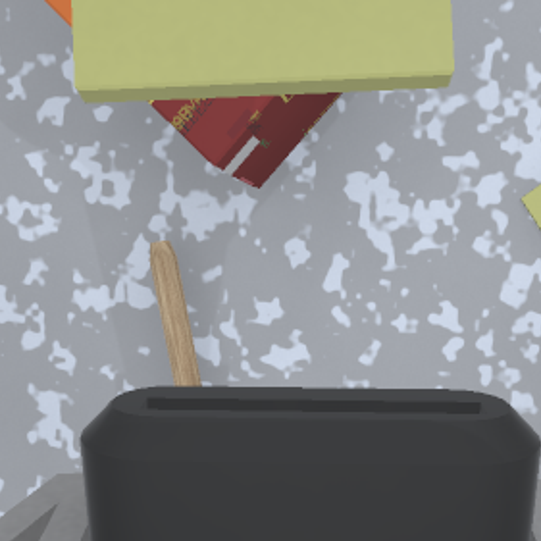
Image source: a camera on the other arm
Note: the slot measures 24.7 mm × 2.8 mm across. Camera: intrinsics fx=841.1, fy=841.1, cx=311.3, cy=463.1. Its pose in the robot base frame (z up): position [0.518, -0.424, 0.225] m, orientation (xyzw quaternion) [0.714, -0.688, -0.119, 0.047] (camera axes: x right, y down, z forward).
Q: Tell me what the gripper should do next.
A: Tilt the grasped card's back end 3° right and 23° towards the camera, pivoting on its leading end. Shift the grasped card 3.2 mm right and 0.9 mm towards the camera. Then guide it straight in.
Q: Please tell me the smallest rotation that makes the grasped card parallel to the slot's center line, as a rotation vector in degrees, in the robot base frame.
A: [1, -23, -6]
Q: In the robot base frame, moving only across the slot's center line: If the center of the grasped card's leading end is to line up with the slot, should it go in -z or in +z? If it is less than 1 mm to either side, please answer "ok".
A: ok
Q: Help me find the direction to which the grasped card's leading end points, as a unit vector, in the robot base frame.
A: [-0.96, -0.10, 0.26]
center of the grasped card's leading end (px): (265, 89)
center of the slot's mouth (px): (313, 405)
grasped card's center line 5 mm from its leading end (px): (262, 13)
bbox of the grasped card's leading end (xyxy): [74, 73, 454, 104]
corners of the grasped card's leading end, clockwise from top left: (74, 89), (454, 73), (449, 89), (83, 104)
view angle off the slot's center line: 73°
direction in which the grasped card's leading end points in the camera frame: [0.05, 1.00, -0.04]
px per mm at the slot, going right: 13.8
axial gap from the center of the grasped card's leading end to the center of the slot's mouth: 21.0 mm
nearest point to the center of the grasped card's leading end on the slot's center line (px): (316, 89)
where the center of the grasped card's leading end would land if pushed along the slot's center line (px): (268, 401)
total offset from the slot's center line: 3.4 mm
